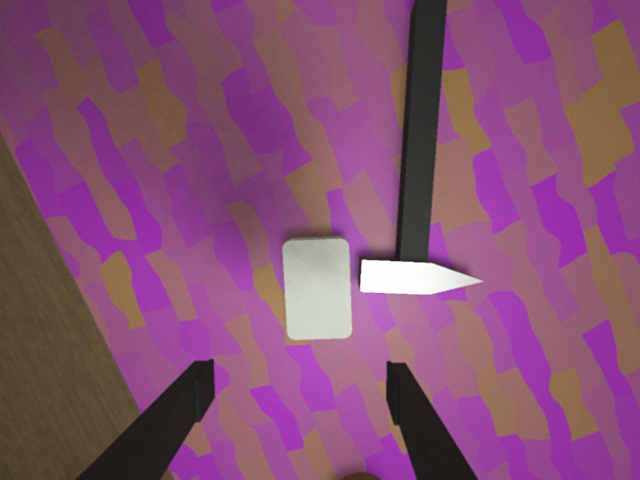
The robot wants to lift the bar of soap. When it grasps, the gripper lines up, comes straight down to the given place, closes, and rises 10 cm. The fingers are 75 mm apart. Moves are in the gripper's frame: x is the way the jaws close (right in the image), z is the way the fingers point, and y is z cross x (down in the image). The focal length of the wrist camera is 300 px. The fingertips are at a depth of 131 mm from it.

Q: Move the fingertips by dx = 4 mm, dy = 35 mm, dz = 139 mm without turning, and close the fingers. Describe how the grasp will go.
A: It's held firmly, and lifts cleanly.

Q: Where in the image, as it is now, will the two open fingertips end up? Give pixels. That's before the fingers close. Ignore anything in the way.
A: (277, 329) and (359, 330)

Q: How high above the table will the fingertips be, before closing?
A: 11 mm
